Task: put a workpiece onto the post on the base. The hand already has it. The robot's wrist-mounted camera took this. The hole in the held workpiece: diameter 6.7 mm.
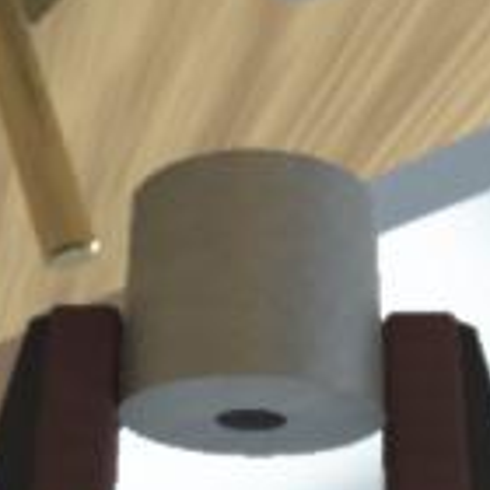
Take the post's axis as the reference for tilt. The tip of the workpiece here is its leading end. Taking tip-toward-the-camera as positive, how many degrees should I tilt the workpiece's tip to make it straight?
4.0 degrees

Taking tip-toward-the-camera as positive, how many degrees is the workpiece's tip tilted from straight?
-4.0 degrees

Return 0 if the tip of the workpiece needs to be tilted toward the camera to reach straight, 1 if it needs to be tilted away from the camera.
0

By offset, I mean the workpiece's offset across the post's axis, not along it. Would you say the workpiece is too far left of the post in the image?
No

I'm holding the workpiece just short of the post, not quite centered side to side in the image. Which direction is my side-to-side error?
Rightward.

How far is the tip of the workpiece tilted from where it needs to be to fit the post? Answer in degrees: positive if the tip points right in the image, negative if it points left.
+20.1°

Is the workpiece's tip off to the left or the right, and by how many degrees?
The right, 20.1°

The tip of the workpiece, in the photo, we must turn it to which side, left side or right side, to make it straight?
left

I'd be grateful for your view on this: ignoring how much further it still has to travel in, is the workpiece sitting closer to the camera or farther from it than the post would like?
closer

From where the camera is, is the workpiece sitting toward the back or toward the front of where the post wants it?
front

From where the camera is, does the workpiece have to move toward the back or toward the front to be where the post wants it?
back
